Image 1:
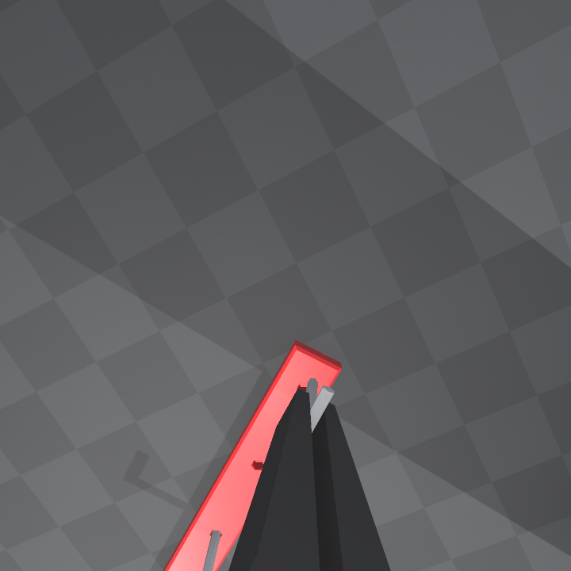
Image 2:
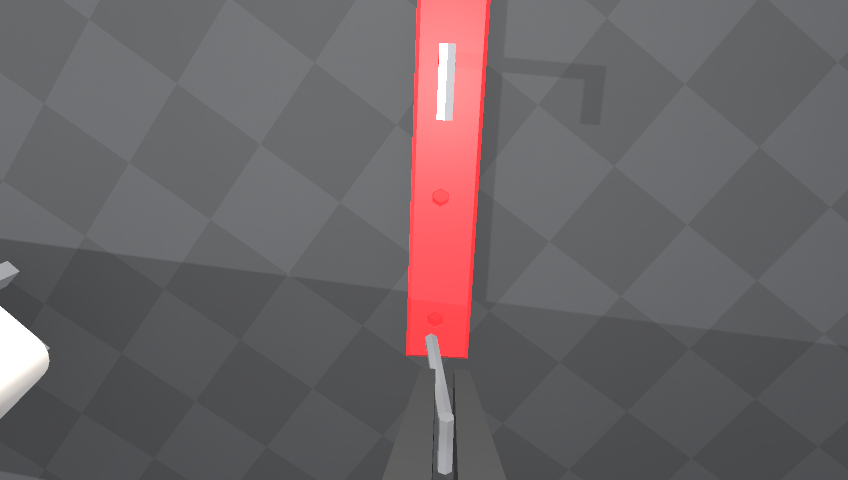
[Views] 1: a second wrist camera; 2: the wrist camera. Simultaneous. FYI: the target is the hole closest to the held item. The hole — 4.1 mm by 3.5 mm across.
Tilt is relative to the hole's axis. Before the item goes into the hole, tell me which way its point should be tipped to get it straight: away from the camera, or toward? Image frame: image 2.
Away
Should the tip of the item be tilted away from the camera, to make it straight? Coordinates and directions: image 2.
Yes
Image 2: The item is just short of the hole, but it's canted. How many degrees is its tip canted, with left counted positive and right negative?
+7°
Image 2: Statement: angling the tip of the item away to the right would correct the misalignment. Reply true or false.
true
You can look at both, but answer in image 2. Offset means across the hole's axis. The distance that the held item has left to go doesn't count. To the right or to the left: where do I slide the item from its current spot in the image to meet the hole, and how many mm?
To the right, 1 mm
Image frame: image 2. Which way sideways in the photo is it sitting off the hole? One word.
left
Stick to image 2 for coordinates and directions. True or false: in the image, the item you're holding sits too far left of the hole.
True
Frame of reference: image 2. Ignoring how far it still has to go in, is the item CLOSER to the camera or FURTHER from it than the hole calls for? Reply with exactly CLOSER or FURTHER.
FURTHER
